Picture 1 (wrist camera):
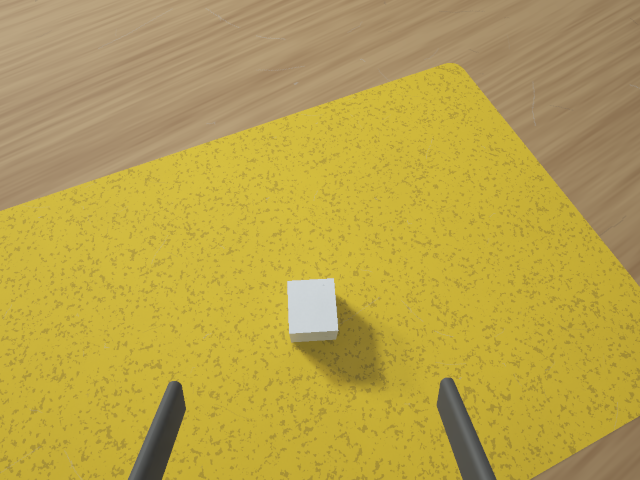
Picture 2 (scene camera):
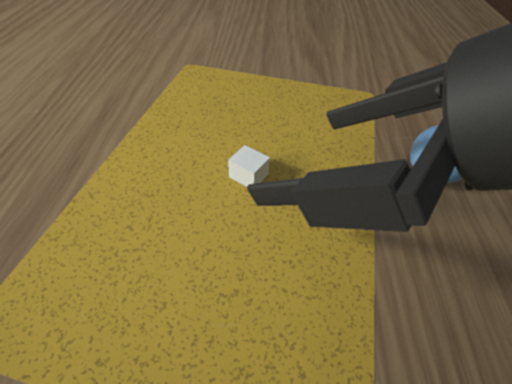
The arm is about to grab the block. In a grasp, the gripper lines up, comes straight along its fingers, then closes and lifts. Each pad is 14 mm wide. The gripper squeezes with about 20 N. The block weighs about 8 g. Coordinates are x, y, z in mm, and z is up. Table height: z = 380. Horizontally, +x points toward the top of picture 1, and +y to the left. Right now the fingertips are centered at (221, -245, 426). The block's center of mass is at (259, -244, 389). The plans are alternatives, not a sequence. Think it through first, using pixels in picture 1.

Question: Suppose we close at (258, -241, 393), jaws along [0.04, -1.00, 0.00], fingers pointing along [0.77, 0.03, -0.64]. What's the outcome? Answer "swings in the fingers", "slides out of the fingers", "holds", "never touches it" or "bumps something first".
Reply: Open fingertips: (209, 313) and (398, 305)
Their height above the table: 13 mm
Way in: clear.
The fingers overlap it by 13 mm from their tips.
Width at the pads: 20 mm
Once gripped, the pads press on it head-on.
Weight: about 8 g
Center of mass: (312, 310)
The pads can hold that.
Answer: holds

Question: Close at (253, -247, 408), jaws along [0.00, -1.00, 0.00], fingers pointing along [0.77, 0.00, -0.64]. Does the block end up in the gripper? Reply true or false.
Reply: Open fingertips: (213, 311) and (420, 312)
Their height above the table: 28 mm
Way in: clear.
Between the pads: nothing. They close 6 mm short of it.
Answer: false

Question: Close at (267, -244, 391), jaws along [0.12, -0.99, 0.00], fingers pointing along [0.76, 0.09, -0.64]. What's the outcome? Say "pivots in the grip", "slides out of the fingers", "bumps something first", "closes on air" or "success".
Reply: Open fingertips: (217, 302) and (400, 282)
Their height above the table: 11 mm
Way in: clear.
The fingers overlap it by 20 mm from their tips.
Width at the pads: 21 mm
Once gripped, the pads press on it head-on.
Weight: about 8 g
Center of mass: (312, 310)
The pads can hold that.
Answer: success
